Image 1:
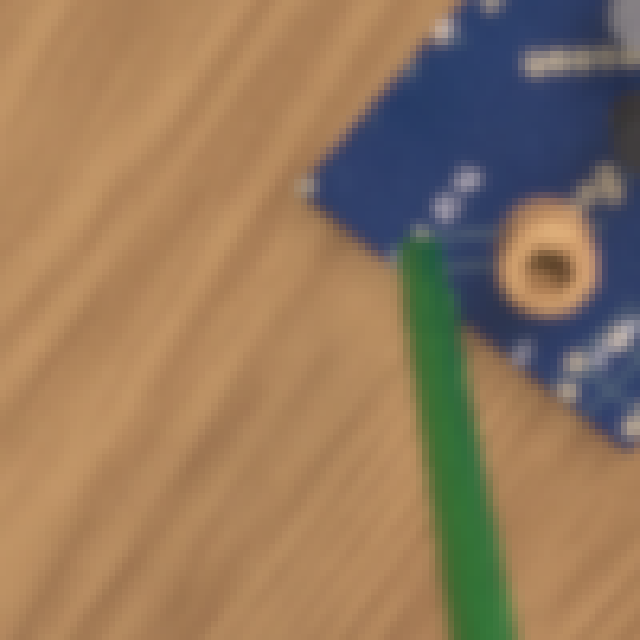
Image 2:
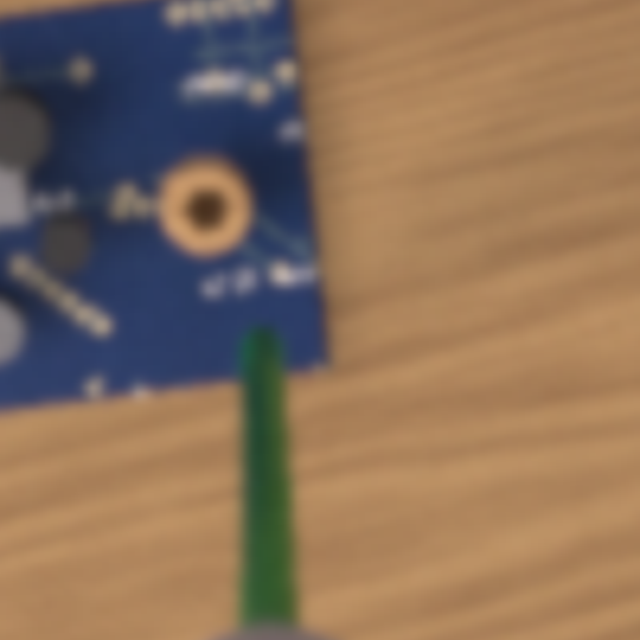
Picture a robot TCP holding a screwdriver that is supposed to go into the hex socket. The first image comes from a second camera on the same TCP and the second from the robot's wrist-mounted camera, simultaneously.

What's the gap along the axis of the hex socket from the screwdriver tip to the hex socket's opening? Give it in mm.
7.3 mm
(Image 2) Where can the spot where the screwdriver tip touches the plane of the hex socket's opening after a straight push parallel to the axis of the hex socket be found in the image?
(256, 323)
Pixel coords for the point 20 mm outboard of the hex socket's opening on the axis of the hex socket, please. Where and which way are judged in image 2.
(220, 263)
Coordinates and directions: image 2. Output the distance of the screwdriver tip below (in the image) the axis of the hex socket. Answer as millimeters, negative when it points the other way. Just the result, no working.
+9.9
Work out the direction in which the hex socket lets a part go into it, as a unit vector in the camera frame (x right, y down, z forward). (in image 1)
[-0.09, -0.54, 0.83]
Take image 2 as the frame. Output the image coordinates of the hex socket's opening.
(207, 210)
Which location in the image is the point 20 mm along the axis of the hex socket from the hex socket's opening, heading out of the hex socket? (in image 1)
(564, 386)
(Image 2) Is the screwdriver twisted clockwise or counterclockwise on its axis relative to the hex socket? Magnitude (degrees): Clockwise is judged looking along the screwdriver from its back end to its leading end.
Can't tell exactly from this view: probably between 14 degrees clockwise and 18 degrees counterclockwise. I'd look again from closer, or from another side.
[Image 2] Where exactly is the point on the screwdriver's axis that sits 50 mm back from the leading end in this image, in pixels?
(267, 550)
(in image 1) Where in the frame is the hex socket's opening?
(548, 272)
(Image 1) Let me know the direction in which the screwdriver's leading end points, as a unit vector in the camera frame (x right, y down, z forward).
[-0.13, -0.50, 0.86]
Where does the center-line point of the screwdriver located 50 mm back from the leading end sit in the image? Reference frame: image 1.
(471, 566)
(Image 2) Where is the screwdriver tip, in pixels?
(262, 345)
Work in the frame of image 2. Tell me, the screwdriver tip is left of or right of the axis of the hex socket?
Right
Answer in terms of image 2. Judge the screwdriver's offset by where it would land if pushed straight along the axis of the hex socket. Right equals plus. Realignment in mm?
-4.4 mm
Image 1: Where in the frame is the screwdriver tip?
(419, 254)
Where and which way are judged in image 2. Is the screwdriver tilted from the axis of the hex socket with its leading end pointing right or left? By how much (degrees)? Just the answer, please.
Right, 4 degrees
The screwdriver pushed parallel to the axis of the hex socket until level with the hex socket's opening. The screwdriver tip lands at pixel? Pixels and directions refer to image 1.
(418, 216)
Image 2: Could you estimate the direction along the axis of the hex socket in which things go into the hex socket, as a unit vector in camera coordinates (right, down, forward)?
[0.00, -0.30, 0.95]
